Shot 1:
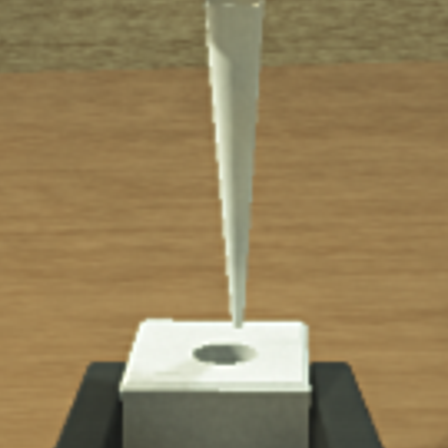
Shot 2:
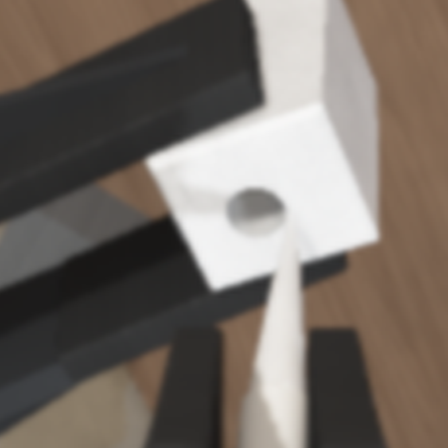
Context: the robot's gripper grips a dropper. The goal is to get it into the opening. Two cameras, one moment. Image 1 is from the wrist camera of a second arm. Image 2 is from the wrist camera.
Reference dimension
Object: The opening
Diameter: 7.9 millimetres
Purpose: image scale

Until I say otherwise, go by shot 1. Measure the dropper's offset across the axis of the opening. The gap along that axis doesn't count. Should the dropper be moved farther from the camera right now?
No
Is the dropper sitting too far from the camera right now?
Yes
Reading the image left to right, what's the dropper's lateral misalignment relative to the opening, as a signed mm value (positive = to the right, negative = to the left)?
+1.5 mm
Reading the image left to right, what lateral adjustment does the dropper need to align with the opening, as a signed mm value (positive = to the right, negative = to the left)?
-1.5 mm
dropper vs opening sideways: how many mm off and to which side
1.5 mm, right
